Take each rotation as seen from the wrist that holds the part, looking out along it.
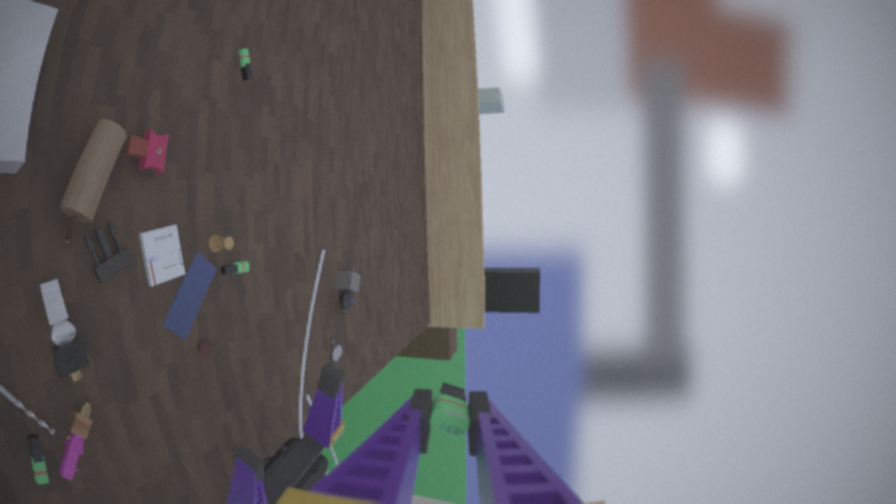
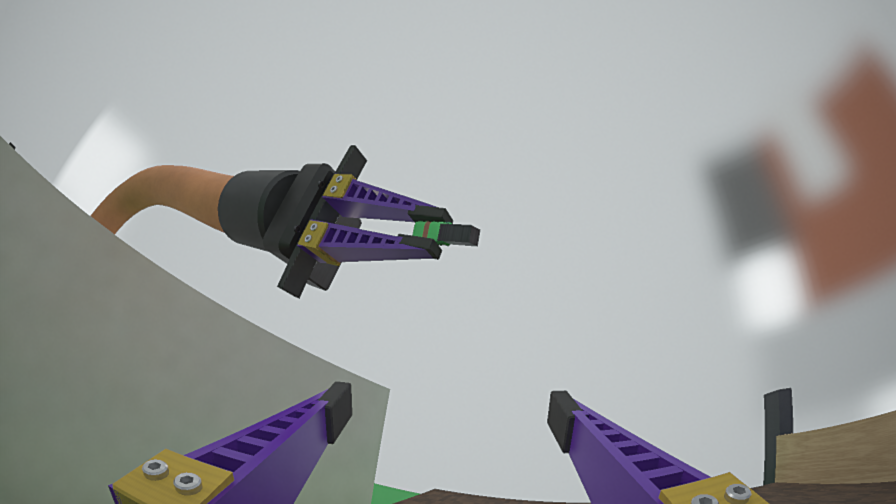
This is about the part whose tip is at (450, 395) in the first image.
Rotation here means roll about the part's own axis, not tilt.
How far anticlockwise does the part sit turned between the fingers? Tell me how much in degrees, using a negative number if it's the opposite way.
-16

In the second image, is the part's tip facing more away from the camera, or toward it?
Toward

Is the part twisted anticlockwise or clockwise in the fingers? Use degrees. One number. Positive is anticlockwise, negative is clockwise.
-16
